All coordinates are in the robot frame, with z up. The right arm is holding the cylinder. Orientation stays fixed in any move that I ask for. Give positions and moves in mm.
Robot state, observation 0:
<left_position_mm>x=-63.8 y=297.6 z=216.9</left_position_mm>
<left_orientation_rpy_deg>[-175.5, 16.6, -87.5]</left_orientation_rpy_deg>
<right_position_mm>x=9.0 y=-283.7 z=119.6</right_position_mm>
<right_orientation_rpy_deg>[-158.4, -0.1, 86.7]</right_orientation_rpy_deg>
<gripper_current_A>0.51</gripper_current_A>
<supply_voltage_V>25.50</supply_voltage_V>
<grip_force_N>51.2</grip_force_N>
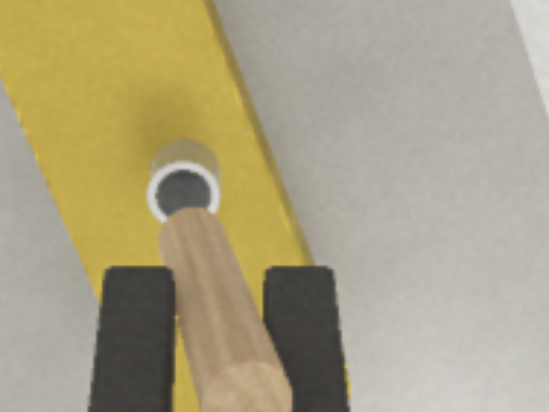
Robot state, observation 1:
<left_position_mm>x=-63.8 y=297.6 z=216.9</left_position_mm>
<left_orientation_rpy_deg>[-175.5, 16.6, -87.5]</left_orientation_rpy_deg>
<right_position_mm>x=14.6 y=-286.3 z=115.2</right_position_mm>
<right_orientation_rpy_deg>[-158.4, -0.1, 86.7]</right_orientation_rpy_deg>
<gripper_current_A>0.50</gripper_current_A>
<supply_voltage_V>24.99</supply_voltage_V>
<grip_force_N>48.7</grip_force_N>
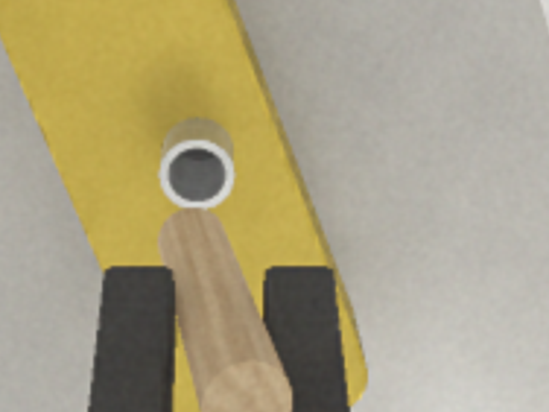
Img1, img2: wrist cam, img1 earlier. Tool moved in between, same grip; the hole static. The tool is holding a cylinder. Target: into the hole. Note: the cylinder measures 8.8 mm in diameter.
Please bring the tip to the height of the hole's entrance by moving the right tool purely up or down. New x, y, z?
x=14.6 y=-286.3 z=85.4
